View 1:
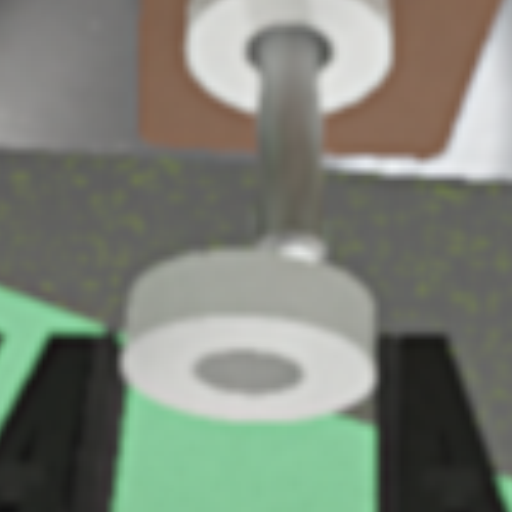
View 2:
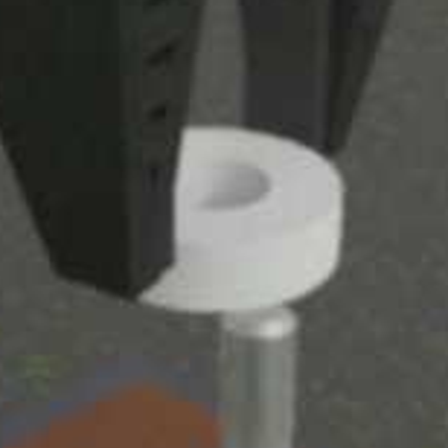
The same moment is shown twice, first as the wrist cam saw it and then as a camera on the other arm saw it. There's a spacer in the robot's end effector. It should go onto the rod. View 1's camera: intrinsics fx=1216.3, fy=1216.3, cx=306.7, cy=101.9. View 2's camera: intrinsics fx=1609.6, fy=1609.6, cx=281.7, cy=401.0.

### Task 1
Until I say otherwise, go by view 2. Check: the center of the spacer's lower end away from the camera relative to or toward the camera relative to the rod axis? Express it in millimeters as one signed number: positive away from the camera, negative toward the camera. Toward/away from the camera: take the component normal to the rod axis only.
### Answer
-1.0

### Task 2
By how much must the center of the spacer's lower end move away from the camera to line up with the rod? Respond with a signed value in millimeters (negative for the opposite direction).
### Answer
1.0

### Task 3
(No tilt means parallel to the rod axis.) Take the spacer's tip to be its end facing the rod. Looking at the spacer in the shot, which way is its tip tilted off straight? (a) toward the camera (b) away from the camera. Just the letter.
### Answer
b

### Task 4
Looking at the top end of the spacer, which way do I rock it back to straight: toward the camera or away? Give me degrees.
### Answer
Away from the camera, 3°

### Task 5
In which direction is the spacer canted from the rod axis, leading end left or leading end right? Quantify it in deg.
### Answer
0°
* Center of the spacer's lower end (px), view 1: (252, 306)
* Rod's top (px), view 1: (289, 260)
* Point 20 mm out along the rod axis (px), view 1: (288, 459)
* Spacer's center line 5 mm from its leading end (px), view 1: (249, 357)
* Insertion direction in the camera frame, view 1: [-0.01, -0.79, 0.61]
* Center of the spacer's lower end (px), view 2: (211, 249)
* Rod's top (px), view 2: (259, 310)
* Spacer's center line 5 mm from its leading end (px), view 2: (212, 198)
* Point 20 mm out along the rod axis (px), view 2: (265, 104)
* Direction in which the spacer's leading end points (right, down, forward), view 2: [-0.04, 0.83, 0.56]
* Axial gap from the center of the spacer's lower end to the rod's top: 6.7 mm
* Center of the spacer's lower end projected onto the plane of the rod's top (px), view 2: (211, 314)
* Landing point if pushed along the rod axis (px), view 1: (254, 244)

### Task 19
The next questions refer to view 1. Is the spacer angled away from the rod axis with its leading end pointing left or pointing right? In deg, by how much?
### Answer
Right, 2°
